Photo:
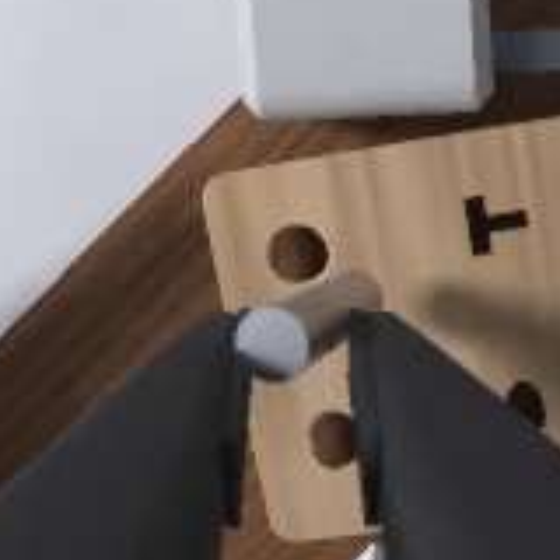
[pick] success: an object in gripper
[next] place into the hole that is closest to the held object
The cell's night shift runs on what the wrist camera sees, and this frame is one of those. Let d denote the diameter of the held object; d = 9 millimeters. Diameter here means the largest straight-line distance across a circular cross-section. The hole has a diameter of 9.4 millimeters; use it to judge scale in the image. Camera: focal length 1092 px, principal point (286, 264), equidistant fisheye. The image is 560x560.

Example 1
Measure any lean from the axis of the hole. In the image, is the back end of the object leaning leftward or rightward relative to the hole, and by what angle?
Leftward, 10°
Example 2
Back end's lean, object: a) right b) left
b
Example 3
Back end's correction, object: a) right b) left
a
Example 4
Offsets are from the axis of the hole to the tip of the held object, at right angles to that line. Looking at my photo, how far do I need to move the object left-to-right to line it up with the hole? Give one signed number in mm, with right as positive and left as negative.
-10.0 mm
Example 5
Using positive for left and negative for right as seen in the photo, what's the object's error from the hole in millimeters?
-10.0 mm
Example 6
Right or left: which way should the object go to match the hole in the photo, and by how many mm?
Left, 10.0 mm
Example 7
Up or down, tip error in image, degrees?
Down 6°
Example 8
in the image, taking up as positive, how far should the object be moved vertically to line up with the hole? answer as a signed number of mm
+3.9 mm
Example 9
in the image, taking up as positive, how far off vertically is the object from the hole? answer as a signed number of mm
-3.9 mm
